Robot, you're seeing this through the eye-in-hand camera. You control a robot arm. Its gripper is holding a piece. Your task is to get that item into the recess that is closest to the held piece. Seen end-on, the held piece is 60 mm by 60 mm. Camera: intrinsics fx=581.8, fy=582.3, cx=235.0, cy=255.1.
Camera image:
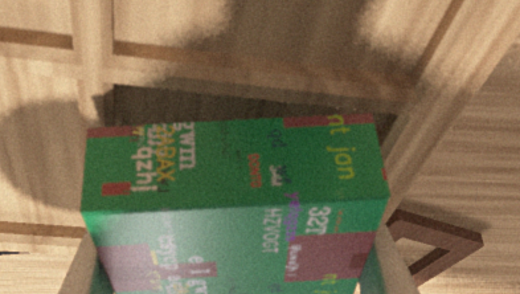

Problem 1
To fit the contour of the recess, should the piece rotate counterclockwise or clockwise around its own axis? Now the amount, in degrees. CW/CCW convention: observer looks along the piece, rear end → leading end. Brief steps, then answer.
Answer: Across its leading end, its midline runs from (114, 207) to (348, 194)
Matched to the recess, that would run from (112, 195) to (344, 206)
So it's rolled about 10° counterclockwise
=> clockwise, 10 degrees

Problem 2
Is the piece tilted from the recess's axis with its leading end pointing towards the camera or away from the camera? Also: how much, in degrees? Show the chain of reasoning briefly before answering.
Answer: If it were straight, the piece would be seen about 54° from end-on
It's seen about 55° from end-on
Its rear end leans 55 - 54 = 1° away from the camera, so its leading end points towards the camera
=> towards, 1 degree

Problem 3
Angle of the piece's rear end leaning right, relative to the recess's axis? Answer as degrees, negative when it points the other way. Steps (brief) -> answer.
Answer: Leading end at (232, 200)
20 mm back along its center line: (237, 269)
If it were straight, that would be at (233, 269)
The difference has a component of 3.4 px right
At about 4.19 px/mm, that's 3.4 / 4.19 = 0.8 mm
Its rear end leans asin(0.8 / 20) = 2° that way, so its leading end points left
=> +2

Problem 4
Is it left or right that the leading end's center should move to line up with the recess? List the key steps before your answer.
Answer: Leading end at (232, 200), recess at (237, 192)
Gap along the axis ≈ 6.8 mm
Pushed straight in, it lands at (231, 179)
Its miss has a component of 5.3 px left
Scale that way ≈ 3.76 px/mm
Offset = 5.3 / 3.76 = 1.4 mm
=> right

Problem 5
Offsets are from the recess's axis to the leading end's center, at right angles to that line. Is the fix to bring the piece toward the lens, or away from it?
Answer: Away from the lens, 5.9 mm.

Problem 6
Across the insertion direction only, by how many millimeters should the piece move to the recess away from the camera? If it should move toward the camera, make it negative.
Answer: +5.9 mm

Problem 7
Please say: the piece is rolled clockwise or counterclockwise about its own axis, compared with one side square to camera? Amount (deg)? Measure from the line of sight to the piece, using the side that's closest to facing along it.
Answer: clockwise, 1 degree
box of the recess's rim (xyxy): [112, 89, 400, 260]
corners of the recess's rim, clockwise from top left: (112, 89), (400, 120), (319, 260), (115, 246)
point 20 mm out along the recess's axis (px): (239, 256)
